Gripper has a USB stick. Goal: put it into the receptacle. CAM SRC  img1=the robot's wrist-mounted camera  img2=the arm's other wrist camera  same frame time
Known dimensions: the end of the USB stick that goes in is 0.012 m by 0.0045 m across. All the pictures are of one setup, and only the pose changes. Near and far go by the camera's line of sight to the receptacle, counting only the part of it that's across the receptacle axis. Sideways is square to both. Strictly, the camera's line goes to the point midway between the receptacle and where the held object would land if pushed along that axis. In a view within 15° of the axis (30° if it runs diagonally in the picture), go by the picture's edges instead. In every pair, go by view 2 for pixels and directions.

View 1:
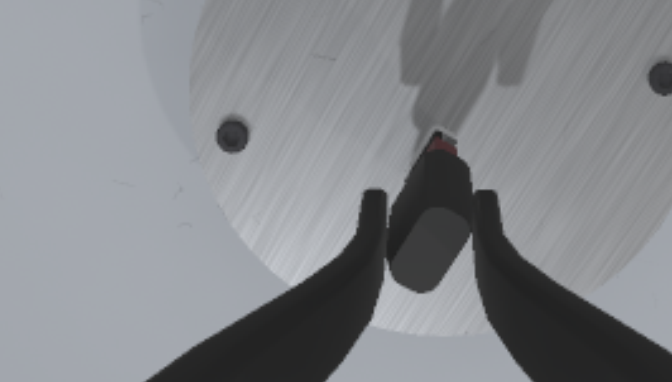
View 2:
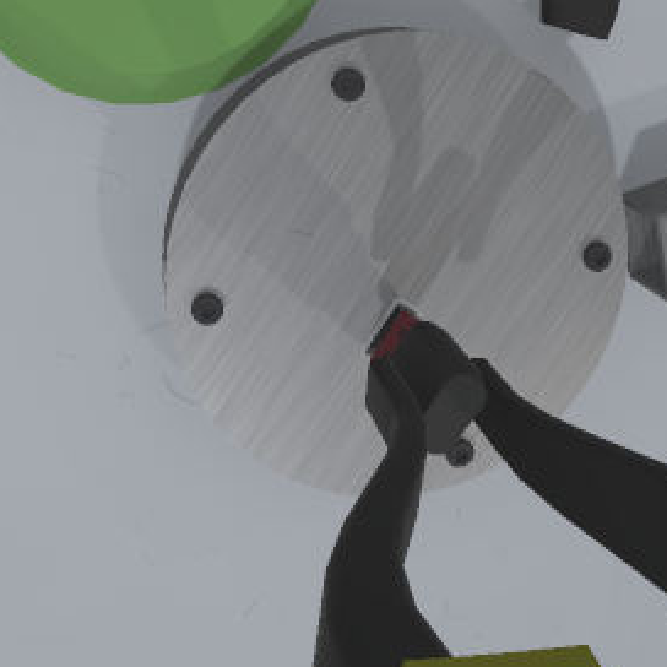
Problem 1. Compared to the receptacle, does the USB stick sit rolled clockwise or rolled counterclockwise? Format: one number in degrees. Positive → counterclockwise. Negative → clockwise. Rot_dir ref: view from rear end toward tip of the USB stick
0
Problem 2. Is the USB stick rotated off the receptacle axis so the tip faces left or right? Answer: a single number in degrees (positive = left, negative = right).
0
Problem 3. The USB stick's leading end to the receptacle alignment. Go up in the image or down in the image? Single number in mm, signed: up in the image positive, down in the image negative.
0
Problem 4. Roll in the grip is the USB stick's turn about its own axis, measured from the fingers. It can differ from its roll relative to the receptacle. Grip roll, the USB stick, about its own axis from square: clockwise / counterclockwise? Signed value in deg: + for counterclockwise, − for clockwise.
-30
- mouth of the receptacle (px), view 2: [391, 332]
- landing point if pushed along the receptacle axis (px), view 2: [390, 332]

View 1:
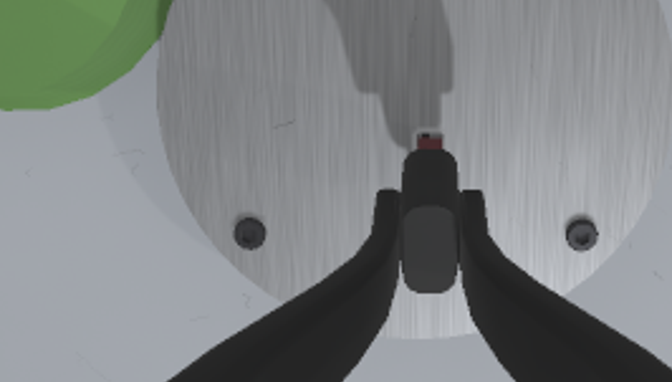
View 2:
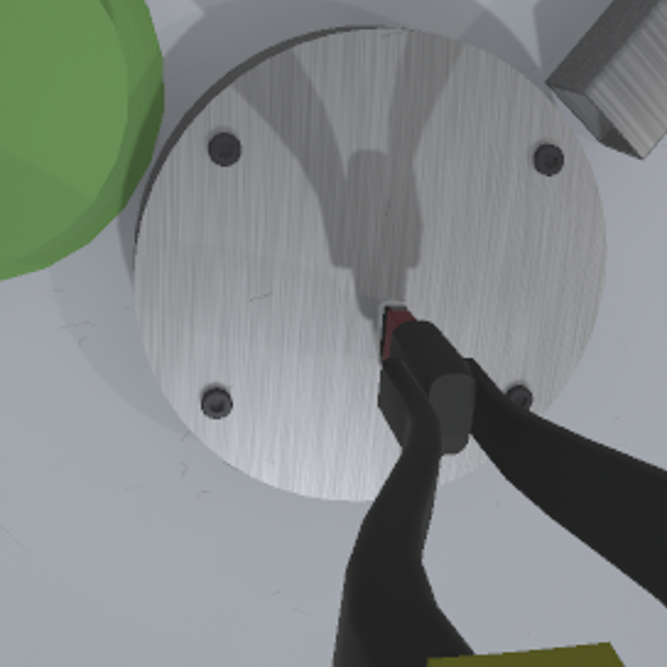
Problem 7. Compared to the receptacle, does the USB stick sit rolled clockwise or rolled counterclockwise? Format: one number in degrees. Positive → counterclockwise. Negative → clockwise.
0
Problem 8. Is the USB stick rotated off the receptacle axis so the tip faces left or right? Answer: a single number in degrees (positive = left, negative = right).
0
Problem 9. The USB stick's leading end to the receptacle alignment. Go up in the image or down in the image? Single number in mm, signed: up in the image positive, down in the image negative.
0
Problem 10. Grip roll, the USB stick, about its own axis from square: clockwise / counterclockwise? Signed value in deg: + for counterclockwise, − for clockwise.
0
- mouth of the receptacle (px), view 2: [392, 335]
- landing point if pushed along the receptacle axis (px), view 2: [392, 335]

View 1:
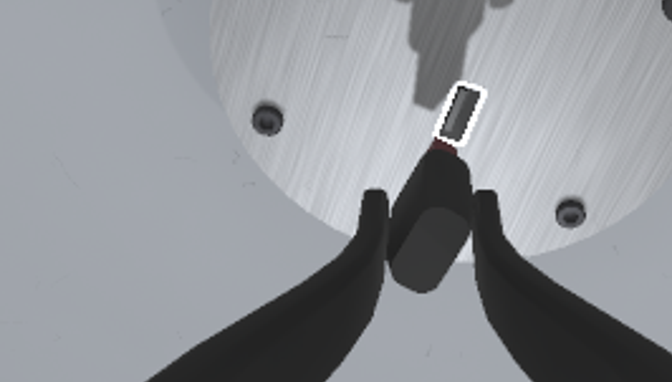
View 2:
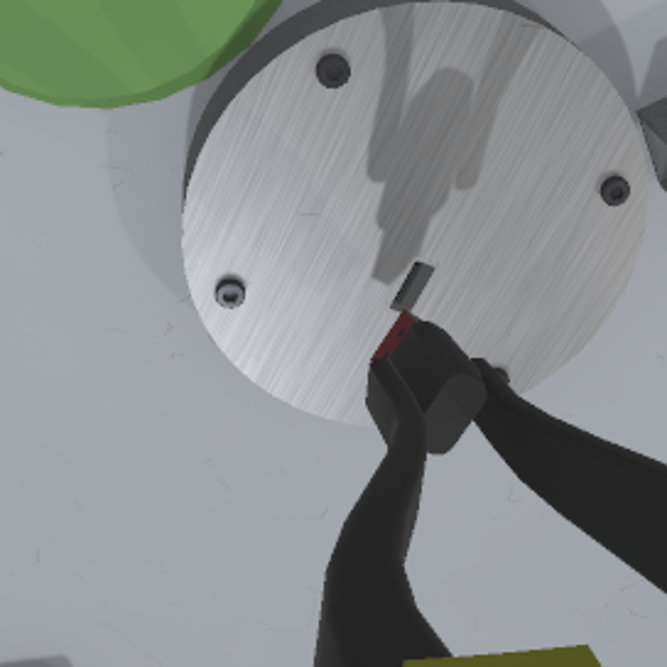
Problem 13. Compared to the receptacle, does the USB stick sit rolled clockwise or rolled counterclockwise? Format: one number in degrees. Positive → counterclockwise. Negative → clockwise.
-10
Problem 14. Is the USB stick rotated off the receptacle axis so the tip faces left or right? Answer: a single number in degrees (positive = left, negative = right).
9
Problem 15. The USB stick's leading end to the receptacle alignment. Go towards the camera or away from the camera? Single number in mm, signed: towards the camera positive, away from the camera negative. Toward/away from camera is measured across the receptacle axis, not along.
2
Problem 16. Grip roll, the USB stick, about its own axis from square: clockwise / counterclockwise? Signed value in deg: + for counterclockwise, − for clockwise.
-29
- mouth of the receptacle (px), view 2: [412, 288]
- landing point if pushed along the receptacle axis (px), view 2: [385, 305]

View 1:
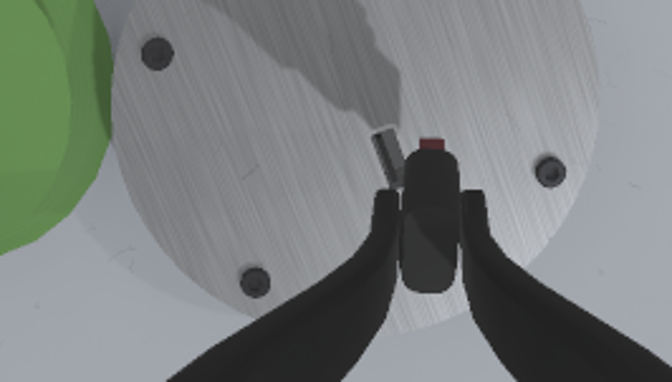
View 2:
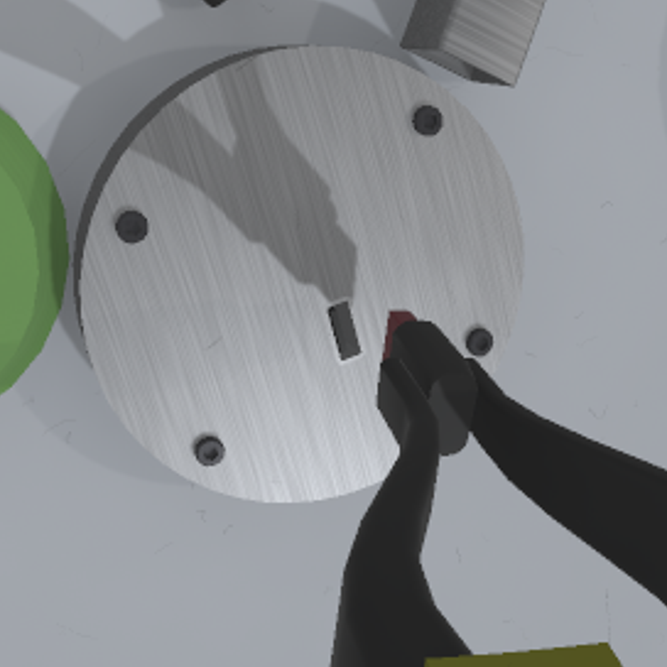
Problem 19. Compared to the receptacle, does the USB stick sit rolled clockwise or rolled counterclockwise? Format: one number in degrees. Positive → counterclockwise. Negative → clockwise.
-22
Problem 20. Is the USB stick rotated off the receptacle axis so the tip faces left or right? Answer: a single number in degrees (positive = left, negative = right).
-8
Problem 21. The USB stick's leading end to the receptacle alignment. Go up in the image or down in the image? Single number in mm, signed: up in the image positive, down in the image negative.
-2
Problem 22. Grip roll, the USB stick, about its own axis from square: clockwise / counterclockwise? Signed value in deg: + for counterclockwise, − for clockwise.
-3
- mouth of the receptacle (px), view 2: [344, 331]
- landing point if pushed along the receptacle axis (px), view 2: [369, 319]

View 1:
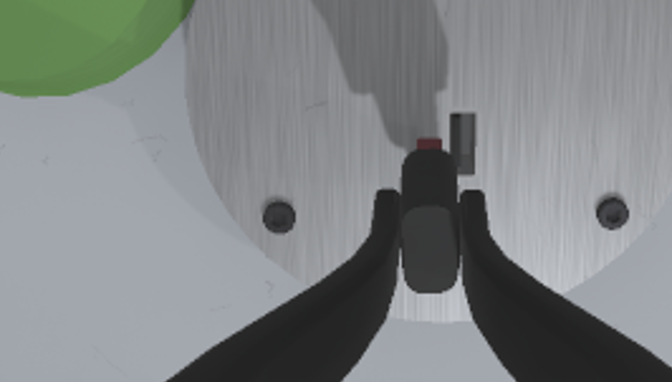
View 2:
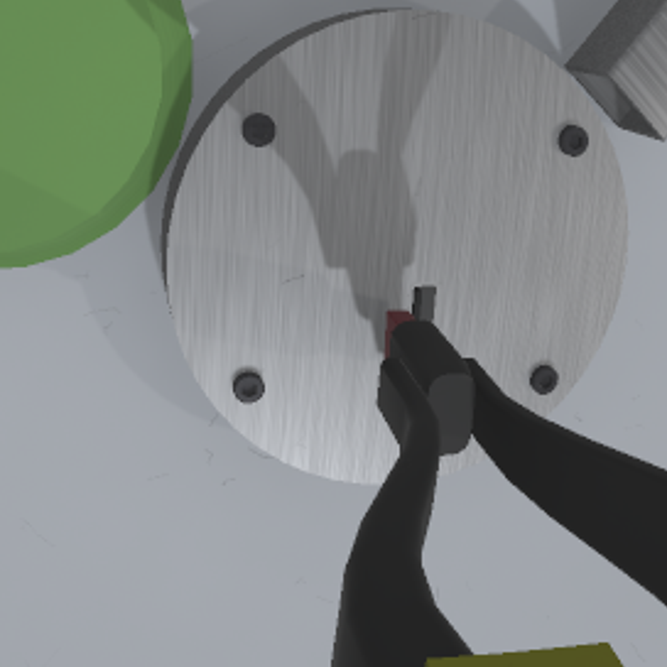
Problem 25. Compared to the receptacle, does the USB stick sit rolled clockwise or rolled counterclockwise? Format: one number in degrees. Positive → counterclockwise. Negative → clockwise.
2
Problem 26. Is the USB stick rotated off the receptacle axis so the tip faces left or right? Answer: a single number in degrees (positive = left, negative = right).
-2
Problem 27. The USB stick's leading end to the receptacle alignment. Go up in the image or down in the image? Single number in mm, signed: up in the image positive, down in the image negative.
4
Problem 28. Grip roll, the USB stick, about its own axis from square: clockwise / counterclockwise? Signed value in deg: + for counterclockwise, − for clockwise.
2
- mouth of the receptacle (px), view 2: [422, 316]
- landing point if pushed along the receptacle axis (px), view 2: [391, 334]
